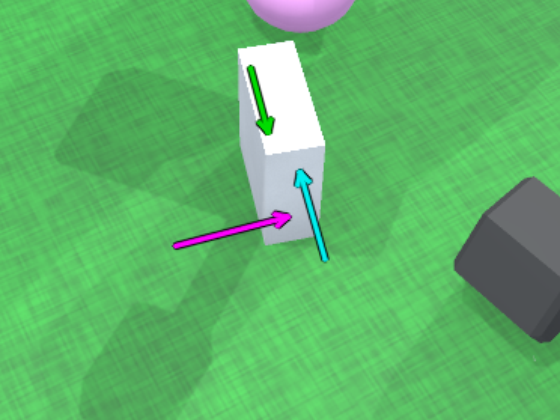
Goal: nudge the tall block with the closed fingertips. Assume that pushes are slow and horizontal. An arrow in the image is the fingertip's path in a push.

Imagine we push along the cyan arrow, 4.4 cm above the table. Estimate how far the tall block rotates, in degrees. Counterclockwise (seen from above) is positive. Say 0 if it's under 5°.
0
